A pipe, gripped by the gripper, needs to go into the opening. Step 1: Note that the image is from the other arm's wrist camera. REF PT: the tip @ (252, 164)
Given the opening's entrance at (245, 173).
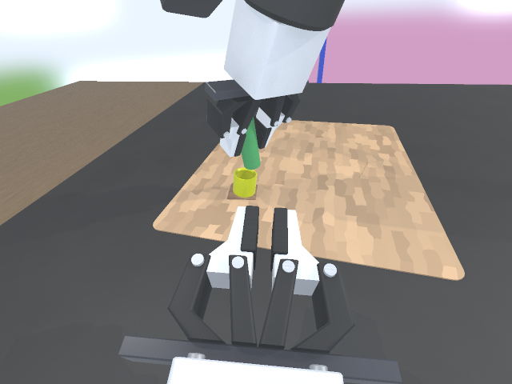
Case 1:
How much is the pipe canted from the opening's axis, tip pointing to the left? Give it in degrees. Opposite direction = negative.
-12
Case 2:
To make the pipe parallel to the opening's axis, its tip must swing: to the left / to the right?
Left
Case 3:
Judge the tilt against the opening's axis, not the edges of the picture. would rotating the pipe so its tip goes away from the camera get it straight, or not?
no
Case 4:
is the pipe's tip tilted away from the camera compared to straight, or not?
yes
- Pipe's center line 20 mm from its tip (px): (249, 146)
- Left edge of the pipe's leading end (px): (243, 164)
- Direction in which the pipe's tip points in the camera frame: [0.13, 0.67, 0.73]
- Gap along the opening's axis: 11.6 mm
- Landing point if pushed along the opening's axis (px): (251, 174)
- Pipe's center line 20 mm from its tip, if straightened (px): (254, 144)
